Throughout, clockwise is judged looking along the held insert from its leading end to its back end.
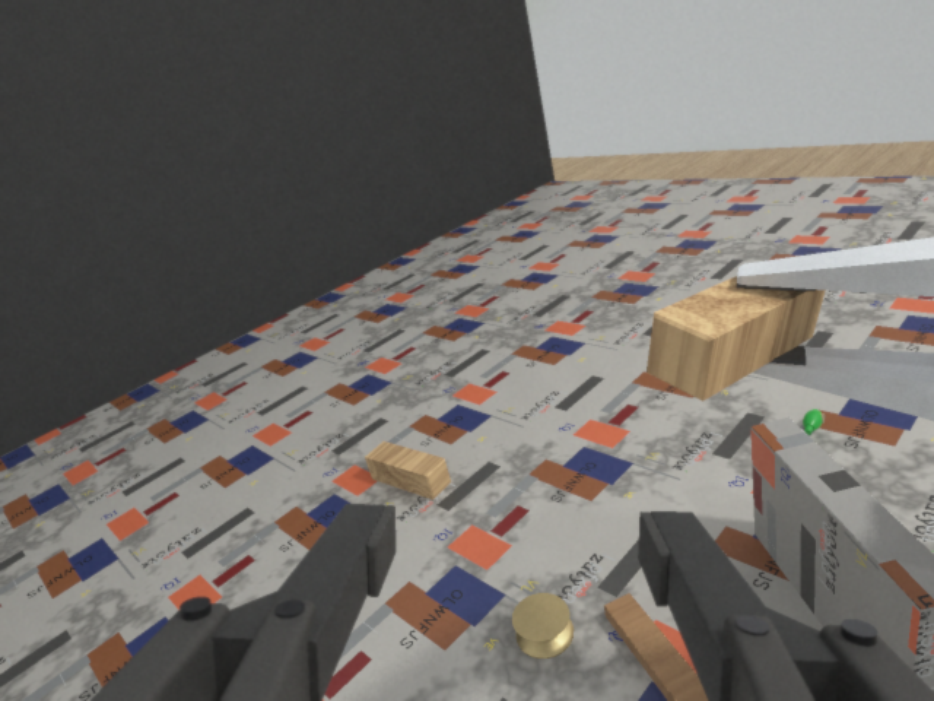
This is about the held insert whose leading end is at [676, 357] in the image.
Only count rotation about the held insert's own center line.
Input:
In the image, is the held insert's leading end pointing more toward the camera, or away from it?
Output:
Toward
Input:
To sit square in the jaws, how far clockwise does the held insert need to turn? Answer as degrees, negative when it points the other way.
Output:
-8
